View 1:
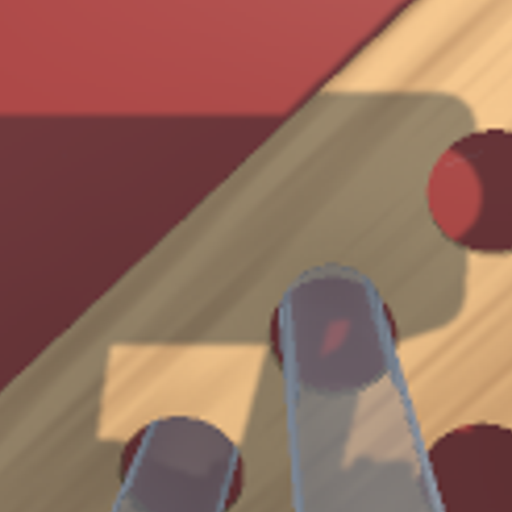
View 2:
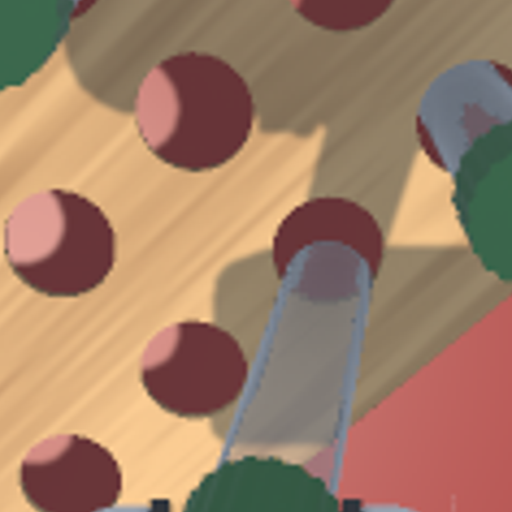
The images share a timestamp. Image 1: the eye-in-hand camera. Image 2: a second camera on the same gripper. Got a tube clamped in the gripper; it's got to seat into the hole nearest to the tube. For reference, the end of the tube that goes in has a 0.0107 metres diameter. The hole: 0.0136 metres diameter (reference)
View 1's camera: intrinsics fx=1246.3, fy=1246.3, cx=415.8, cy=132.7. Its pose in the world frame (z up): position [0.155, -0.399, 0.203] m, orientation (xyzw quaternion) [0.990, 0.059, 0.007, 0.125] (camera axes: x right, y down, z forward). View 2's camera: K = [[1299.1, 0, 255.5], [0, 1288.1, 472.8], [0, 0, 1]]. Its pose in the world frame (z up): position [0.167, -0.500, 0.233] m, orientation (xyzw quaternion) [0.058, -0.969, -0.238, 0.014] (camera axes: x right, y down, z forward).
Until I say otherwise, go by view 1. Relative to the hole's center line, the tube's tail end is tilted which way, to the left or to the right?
right
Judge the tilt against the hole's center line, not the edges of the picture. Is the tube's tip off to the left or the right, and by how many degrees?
The left, 8°
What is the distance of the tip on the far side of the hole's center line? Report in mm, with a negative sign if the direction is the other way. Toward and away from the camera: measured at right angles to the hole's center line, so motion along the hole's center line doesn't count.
-3.4
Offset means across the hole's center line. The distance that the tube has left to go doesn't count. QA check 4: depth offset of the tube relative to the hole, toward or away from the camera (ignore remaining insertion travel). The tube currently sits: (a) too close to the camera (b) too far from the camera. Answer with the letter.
a
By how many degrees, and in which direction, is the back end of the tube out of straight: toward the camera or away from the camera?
2°, toward the camera
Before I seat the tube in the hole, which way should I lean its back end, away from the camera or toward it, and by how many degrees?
Away from the camera, by 2 degrees.
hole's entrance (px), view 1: (333, 337)
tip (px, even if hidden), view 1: (330, 310)
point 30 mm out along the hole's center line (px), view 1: (309, 486)
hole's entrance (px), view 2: (328, 251)
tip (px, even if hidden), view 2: (329, 280)
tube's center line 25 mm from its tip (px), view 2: (308, 359)
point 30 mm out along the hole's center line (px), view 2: (342, 342)
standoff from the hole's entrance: 0.8 mm
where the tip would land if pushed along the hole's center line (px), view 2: (328, 278)
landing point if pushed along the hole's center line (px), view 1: (331, 307)
